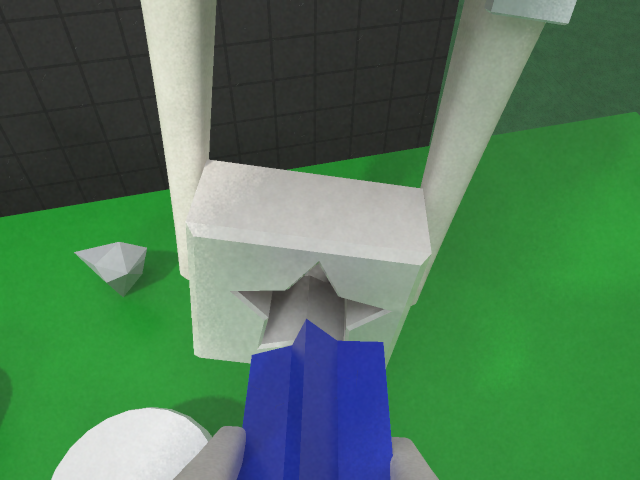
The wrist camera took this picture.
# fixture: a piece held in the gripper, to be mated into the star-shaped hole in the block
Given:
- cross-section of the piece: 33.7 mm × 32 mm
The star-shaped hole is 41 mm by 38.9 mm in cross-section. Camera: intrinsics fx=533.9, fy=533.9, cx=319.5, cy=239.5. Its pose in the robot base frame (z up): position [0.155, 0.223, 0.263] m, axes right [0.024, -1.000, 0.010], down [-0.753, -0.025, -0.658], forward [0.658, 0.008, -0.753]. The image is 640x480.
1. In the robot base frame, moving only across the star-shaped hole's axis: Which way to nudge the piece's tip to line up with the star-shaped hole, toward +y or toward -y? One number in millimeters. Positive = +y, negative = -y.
+4.1
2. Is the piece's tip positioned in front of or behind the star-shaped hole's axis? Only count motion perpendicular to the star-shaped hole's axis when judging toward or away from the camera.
In front
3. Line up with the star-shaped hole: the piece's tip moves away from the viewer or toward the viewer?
Away
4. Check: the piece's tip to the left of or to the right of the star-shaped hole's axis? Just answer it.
Right
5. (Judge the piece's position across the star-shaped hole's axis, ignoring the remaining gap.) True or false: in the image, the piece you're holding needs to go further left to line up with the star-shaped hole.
True
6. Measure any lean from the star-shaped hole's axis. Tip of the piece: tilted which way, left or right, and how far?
2° to the left
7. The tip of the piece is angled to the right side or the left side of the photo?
It is angled to the left side.
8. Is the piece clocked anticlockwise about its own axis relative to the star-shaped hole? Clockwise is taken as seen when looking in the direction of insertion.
Yes
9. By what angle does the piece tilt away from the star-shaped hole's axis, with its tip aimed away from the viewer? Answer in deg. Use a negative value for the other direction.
+1
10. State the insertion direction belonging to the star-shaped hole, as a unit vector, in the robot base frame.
[1.00, -0.03, -0.08]
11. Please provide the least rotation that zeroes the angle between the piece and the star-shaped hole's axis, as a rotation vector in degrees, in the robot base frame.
[0, -1, -2]
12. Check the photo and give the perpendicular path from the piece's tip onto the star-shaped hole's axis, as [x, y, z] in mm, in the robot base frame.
[-0.1, 4.1, -2.4]
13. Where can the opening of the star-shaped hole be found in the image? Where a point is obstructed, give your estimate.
(308, 317)
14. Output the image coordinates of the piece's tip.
(320, 360)
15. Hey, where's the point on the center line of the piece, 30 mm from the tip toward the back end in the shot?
(318, 478)
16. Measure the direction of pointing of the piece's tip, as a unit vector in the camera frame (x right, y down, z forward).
[0.02, -0.69, 0.72]
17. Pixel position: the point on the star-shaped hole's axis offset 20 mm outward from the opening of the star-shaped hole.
(303, 380)
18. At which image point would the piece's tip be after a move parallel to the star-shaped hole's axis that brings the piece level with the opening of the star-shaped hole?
(323, 312)
